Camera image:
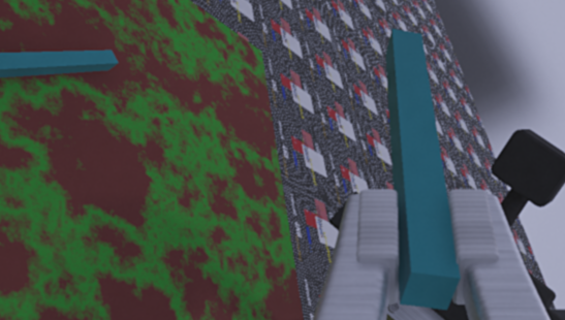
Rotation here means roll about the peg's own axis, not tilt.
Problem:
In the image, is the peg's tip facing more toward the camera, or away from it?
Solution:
away

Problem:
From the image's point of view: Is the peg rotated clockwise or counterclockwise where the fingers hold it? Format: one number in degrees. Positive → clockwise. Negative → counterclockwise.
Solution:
12

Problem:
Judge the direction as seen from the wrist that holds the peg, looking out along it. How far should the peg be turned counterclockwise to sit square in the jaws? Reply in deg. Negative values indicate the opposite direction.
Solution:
12
